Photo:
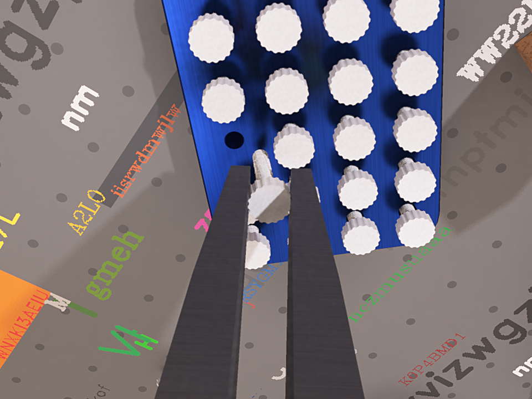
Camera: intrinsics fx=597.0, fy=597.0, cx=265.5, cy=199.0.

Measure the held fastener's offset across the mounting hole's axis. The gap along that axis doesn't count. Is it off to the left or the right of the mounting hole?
right

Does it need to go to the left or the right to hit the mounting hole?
left

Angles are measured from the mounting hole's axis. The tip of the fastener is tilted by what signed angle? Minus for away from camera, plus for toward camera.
-4°

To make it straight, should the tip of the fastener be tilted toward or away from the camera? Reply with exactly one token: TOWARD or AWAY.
TOWARD

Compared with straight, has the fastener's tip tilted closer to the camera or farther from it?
Farther from the camera.

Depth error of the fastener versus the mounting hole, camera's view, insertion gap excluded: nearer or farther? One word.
farther

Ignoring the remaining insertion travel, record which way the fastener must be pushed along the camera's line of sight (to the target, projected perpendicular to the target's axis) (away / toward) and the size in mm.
Toward, 3 mm

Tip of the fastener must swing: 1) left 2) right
2
